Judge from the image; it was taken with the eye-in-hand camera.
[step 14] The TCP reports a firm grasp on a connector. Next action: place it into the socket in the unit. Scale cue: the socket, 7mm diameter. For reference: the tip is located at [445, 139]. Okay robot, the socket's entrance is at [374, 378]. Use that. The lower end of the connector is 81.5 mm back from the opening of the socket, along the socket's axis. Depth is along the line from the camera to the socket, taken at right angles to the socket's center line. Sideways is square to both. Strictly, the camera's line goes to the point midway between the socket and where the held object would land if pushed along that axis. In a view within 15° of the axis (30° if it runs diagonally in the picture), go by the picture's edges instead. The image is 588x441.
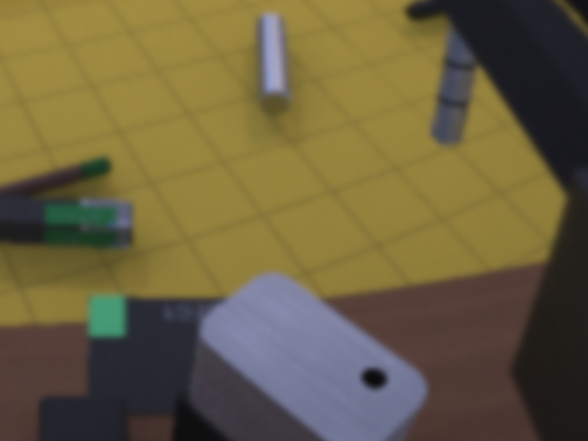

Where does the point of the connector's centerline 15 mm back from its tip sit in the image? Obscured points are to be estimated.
[459, 68]

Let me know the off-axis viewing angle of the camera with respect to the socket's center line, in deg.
36°

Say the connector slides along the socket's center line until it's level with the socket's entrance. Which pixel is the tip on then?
[358, 381]

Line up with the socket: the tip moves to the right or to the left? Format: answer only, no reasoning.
Right

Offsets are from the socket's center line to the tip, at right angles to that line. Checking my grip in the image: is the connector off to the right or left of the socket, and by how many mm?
Left, 3 mm

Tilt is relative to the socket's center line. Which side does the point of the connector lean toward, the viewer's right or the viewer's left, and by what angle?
The viewer's right, 6°

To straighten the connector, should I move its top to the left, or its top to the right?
Top to the right

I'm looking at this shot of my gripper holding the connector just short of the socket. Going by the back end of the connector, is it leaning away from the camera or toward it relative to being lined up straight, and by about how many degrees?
Away from the camera, 7°

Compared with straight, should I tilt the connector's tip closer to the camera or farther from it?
Farther from the camera.

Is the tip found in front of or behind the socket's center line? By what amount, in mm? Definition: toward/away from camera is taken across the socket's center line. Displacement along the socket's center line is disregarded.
In front, 2 mm
